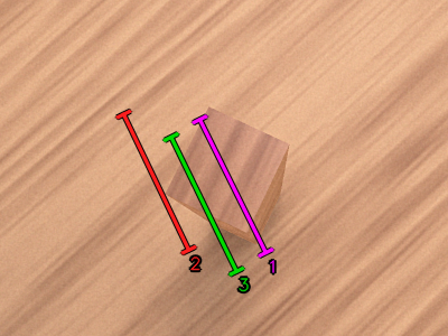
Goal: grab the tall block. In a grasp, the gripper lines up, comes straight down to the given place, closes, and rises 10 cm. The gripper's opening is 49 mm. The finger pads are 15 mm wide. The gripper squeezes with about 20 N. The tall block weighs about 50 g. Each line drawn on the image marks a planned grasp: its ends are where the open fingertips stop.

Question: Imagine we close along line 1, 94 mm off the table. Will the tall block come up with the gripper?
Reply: Yes.
